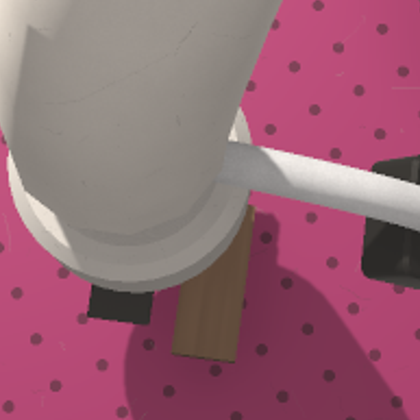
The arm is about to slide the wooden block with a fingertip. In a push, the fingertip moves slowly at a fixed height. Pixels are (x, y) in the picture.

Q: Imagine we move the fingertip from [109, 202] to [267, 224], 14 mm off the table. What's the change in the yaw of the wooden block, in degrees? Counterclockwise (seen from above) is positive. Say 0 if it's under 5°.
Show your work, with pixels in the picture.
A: In the picture, it goes mostly right.
The center of mass is at [214, 281].
The push's line passes above the center of mass.
Pushing right, above the center of mass, turns it clockwise.
Answer: -48
